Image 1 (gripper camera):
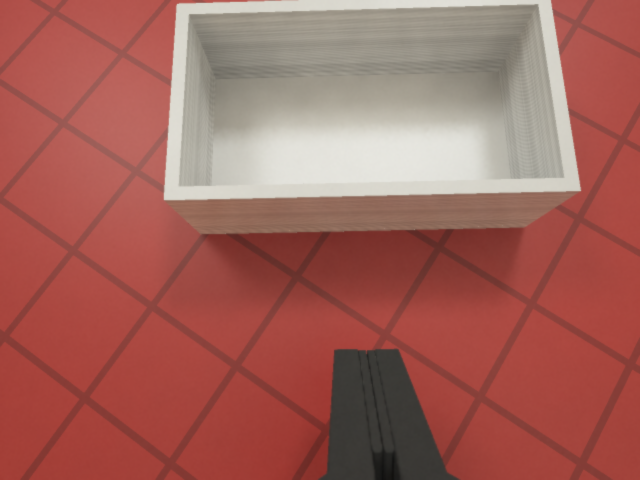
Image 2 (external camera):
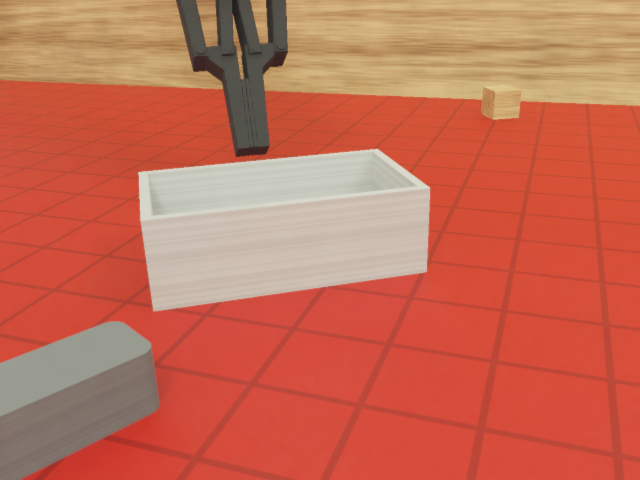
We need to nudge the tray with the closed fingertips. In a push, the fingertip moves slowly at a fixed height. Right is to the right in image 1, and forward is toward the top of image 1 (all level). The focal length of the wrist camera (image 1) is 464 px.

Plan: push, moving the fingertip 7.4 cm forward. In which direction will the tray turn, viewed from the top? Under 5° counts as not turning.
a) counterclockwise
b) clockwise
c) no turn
c

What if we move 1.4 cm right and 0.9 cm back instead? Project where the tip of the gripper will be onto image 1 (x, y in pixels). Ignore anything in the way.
[418, 417]
